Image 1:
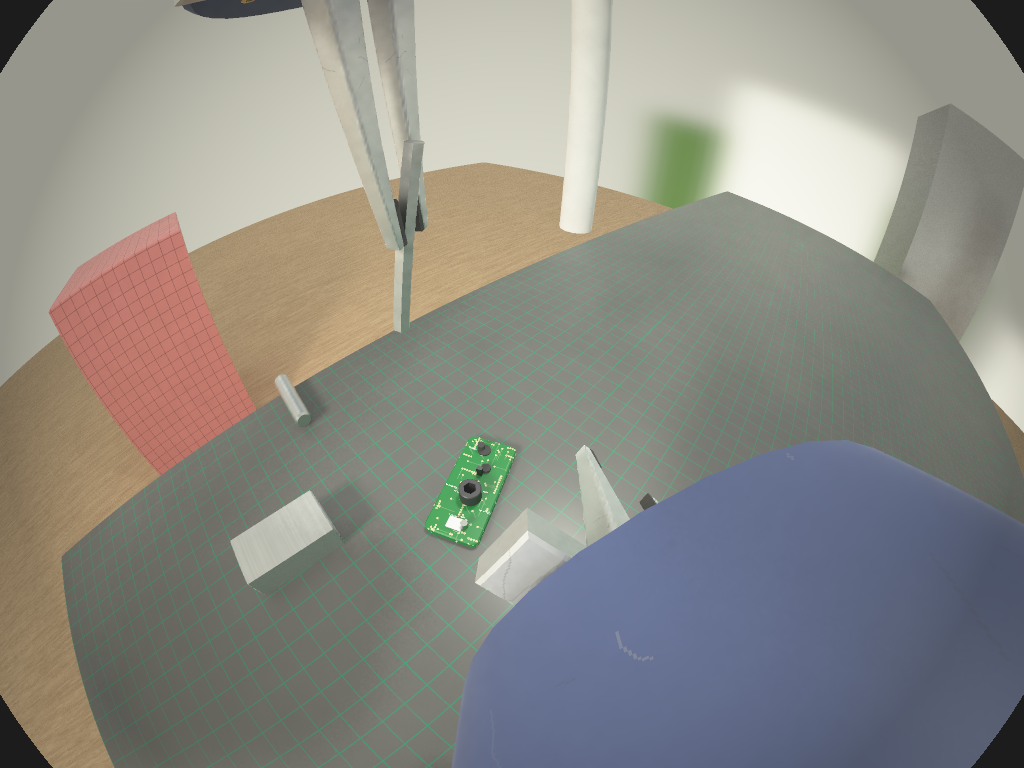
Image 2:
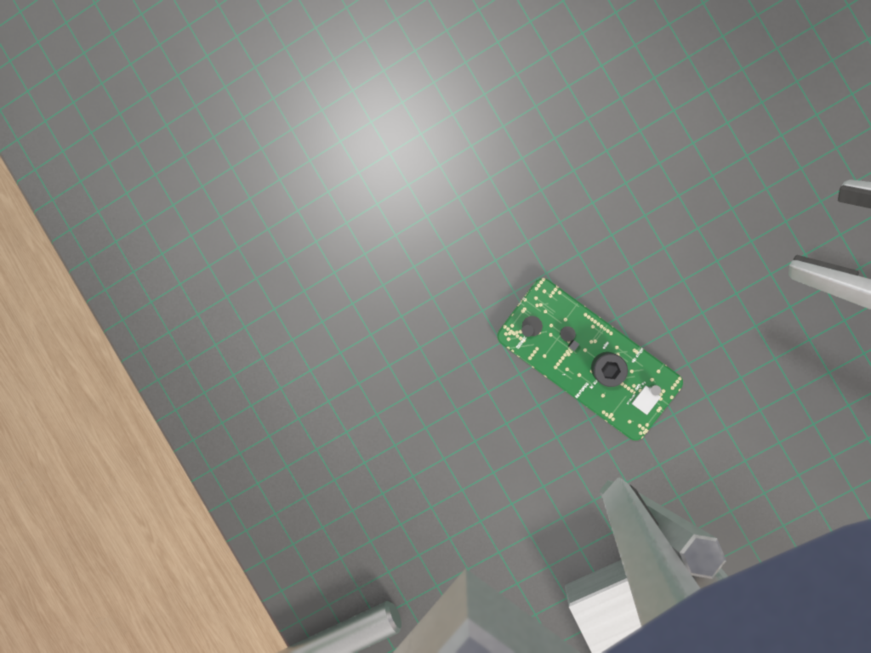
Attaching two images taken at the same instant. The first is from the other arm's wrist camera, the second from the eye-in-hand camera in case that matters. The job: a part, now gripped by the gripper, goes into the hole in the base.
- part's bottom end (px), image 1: (401, 328)
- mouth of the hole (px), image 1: (469, 488)
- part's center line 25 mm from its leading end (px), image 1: (403, 260)
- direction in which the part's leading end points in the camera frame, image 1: [-0.19, 0.73, 0.66]
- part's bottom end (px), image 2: (612, 493)
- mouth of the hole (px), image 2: (611, 370)
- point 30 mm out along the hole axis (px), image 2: (626, 381)
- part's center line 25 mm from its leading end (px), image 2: (639, 512)
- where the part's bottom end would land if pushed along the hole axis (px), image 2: (572, 420)
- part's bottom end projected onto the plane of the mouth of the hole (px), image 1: (430, 474)

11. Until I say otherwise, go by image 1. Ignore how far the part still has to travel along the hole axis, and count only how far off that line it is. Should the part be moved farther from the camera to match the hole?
No

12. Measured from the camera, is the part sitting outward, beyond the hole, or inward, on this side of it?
Outward

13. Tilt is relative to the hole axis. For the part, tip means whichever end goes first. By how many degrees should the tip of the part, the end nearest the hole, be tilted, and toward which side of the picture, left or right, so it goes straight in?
8.5° to the right

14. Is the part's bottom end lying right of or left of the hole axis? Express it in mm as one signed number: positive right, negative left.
-18.2

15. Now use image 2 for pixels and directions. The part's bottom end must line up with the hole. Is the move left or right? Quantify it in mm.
12.8 mm right

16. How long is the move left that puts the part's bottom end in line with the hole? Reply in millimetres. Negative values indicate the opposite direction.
-12.8
